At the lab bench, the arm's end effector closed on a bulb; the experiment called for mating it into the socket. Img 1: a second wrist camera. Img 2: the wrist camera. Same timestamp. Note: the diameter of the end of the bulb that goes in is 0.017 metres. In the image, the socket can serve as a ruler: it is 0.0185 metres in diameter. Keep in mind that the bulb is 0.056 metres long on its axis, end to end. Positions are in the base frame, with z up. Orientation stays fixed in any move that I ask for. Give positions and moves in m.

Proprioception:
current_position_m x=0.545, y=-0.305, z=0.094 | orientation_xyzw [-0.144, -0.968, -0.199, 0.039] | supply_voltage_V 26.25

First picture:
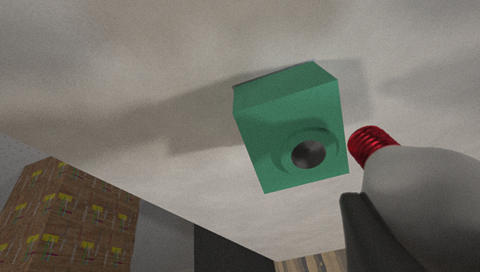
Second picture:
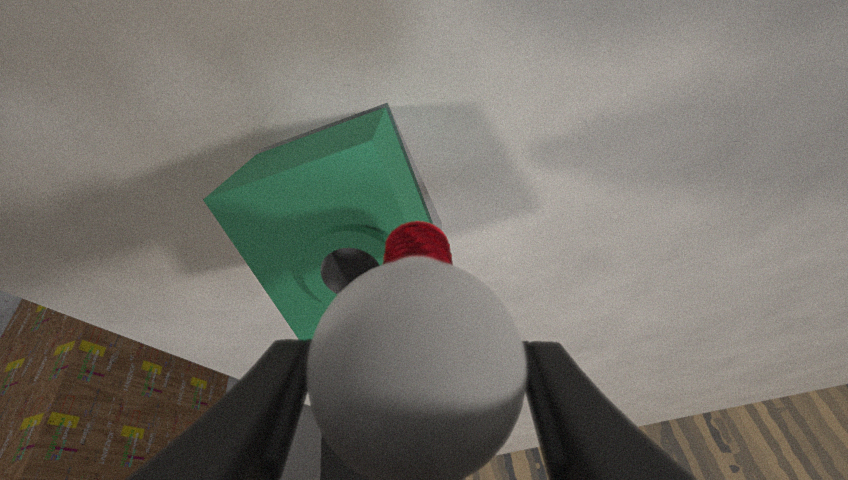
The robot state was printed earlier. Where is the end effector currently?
x=0.545, y=-0.305, z=0.094
